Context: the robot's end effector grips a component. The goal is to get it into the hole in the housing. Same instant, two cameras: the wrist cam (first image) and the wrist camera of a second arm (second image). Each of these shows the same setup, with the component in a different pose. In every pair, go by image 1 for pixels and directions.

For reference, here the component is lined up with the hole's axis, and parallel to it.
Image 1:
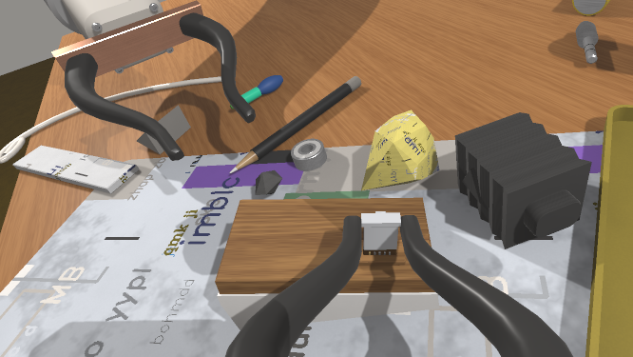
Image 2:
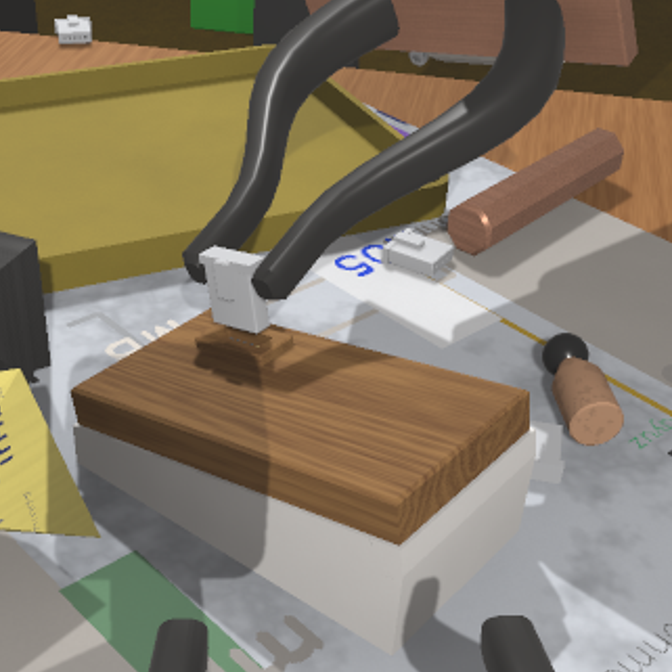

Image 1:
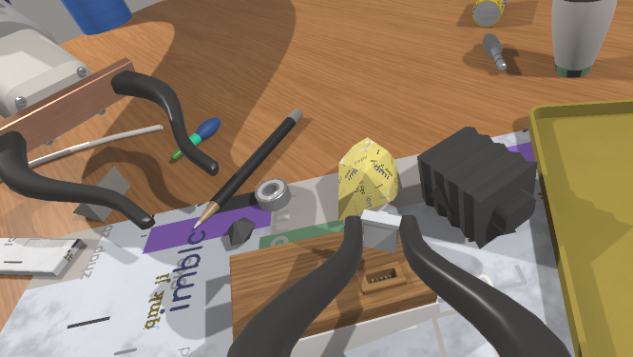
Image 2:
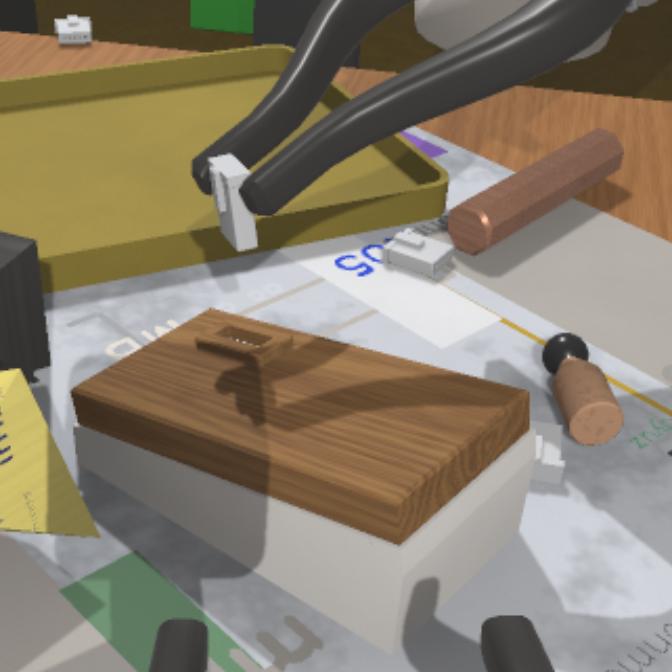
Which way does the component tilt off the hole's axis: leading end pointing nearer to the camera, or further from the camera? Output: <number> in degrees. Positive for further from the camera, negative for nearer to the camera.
0

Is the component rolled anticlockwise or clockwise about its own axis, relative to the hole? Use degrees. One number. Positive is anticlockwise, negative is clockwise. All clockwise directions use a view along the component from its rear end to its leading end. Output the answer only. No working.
-32
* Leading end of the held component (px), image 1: (380, 246)

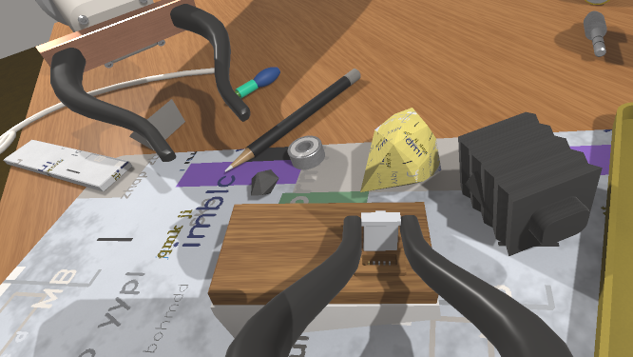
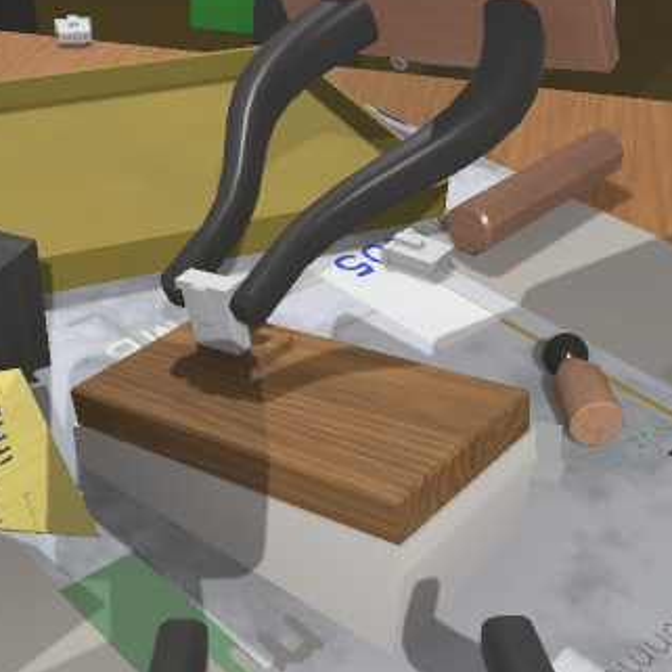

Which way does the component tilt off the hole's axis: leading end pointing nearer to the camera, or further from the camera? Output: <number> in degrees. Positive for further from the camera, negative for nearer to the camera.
-6

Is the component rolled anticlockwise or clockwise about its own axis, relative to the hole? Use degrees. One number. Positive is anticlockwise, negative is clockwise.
0
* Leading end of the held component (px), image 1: (380, 246)

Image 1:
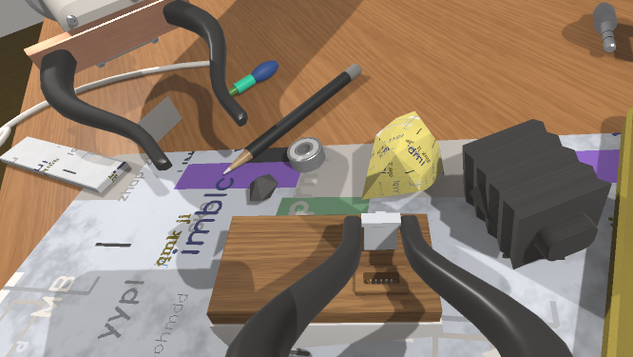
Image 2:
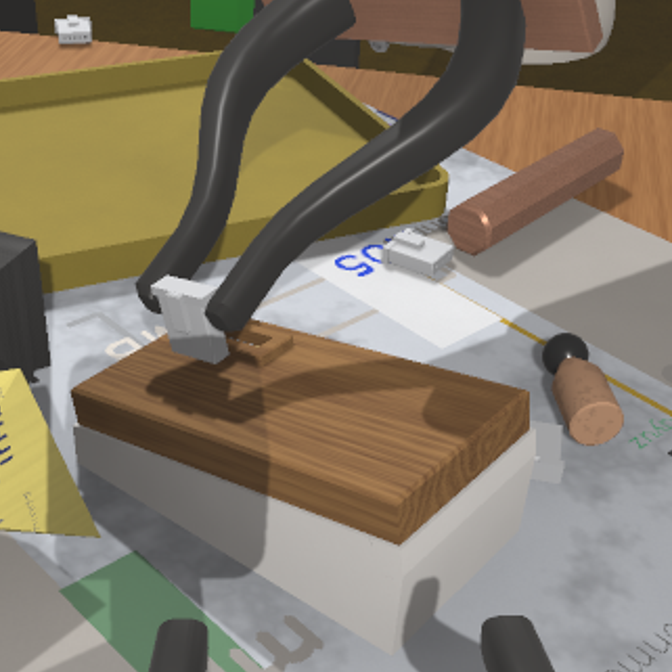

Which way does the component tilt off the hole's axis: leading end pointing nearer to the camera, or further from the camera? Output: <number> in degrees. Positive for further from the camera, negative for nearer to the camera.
-5

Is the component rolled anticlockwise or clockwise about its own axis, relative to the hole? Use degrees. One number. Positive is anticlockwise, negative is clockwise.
0
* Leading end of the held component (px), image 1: (380, 245)
